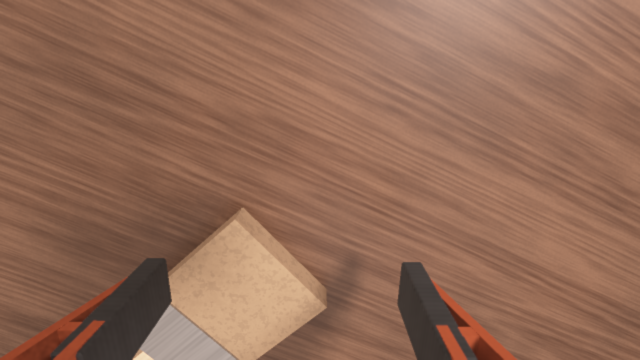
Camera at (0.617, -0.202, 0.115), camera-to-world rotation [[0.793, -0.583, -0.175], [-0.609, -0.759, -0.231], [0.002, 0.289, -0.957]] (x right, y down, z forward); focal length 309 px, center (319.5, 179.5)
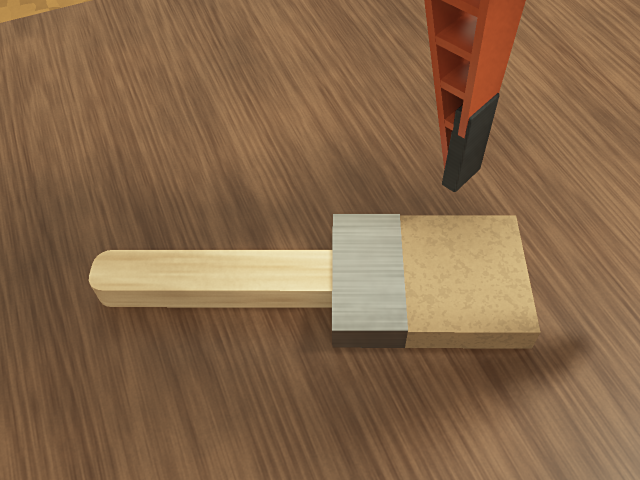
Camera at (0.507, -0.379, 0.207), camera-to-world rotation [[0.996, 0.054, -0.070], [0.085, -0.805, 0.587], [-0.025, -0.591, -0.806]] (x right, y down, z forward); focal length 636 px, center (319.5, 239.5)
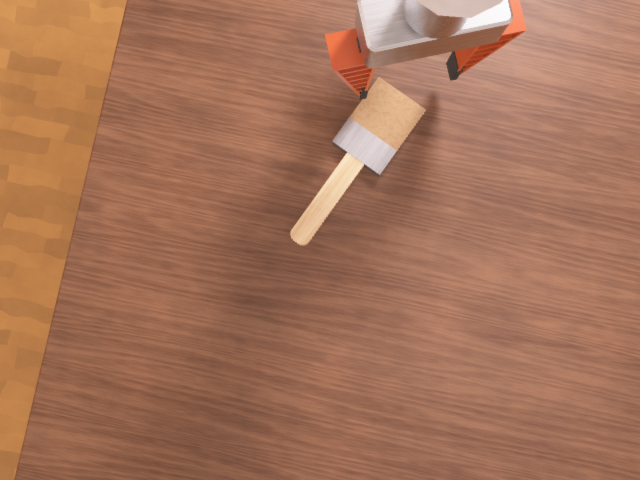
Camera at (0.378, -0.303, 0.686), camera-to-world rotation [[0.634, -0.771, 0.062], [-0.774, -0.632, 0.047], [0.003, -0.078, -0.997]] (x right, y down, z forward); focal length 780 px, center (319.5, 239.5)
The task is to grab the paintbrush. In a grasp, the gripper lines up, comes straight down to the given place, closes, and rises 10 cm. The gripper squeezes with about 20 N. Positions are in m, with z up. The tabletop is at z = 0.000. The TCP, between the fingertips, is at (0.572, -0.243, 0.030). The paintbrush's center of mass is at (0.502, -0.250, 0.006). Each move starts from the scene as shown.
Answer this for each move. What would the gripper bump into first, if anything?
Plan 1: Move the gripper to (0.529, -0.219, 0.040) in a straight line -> Nothing
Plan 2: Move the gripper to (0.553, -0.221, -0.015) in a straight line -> The table
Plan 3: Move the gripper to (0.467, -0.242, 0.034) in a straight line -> Nothing
